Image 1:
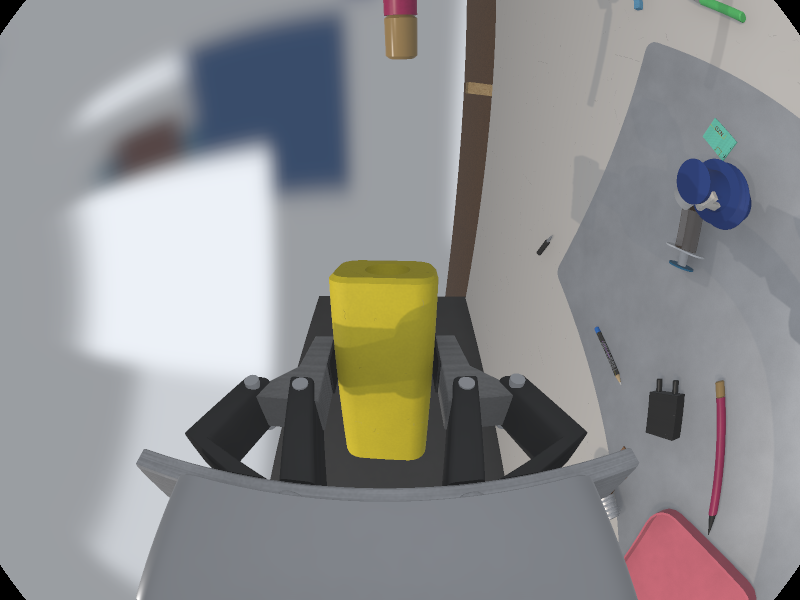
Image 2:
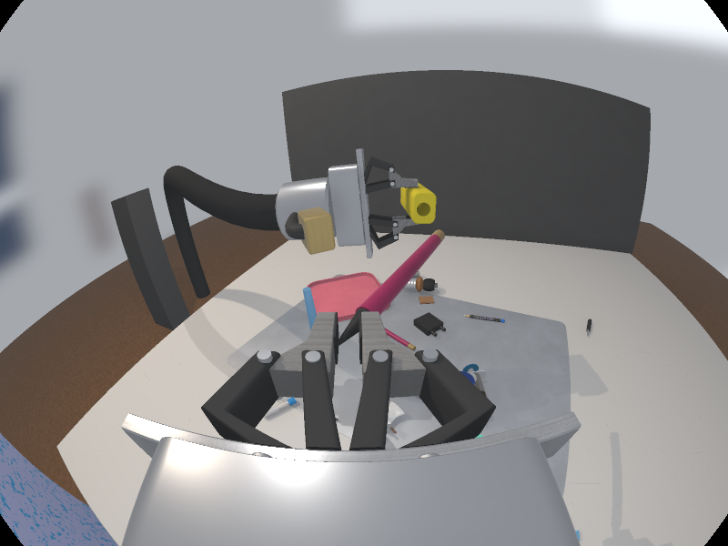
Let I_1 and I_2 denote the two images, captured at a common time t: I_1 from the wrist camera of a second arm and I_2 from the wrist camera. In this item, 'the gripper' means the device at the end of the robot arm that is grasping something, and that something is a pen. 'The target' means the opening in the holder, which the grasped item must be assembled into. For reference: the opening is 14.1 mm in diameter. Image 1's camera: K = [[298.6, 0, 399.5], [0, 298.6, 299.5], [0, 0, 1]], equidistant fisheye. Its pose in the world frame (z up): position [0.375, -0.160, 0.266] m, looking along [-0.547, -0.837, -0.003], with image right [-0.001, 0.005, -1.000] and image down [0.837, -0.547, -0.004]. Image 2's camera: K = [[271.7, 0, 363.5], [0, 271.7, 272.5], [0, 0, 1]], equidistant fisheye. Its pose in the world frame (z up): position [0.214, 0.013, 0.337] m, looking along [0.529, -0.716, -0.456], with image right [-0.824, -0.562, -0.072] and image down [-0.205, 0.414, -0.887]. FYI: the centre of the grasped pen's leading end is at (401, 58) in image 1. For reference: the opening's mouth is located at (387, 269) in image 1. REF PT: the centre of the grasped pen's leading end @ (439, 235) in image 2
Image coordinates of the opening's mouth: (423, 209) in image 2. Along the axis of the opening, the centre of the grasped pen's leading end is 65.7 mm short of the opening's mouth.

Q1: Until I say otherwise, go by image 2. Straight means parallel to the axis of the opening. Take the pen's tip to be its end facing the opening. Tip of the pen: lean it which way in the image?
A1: Left
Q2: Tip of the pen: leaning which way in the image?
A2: Right
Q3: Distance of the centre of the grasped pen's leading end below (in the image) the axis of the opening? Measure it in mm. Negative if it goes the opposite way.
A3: +4
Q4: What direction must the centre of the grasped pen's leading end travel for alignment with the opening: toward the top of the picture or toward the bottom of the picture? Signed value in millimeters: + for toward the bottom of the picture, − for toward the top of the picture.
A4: -4
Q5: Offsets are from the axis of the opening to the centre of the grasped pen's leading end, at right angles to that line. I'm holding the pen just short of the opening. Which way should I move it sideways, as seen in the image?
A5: Right.
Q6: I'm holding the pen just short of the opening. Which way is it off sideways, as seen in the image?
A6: Left.
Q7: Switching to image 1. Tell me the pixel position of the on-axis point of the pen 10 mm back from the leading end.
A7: (400, 27)
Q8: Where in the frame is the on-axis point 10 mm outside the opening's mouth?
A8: (387, 237)
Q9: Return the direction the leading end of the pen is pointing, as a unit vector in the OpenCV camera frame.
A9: [0.03, 0.61, 0.79]
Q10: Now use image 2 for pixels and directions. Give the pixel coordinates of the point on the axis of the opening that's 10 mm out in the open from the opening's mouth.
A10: (426, 212)
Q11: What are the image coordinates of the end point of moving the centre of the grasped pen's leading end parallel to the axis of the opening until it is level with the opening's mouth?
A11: (420, 213)
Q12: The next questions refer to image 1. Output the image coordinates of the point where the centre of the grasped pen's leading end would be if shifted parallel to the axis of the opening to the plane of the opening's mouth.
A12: (399, 271)
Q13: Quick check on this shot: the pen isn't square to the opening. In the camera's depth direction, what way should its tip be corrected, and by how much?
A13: Toward the camera, 31.3°
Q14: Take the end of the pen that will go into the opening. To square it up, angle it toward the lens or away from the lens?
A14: Toward the lens
